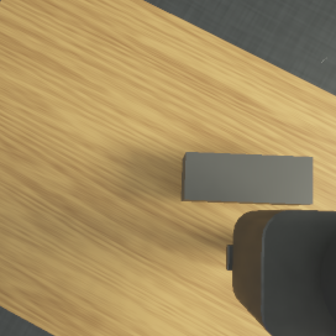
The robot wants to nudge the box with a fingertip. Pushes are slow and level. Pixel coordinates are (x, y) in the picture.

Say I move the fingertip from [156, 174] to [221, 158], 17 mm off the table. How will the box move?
It slides, and turns clockwise by about 10° (seen from above).
